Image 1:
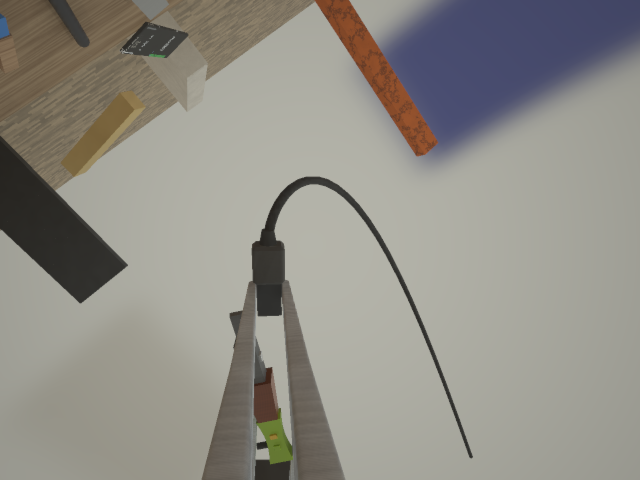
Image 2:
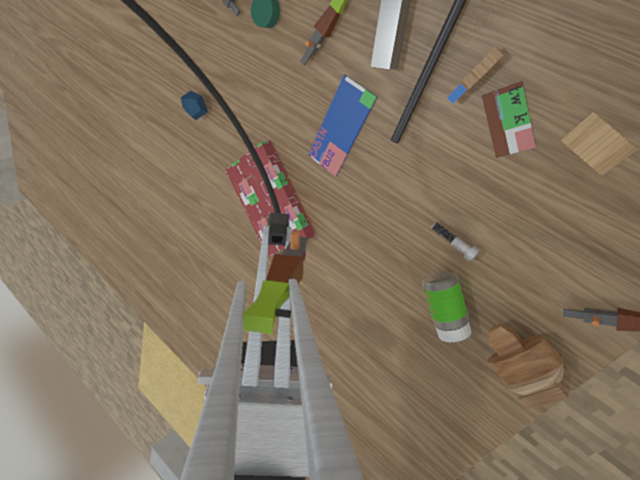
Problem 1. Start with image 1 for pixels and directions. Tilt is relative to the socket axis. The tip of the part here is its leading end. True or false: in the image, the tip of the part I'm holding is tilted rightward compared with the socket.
False
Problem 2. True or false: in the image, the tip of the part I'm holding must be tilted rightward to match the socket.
True
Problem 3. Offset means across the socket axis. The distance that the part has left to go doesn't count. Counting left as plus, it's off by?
15 mm
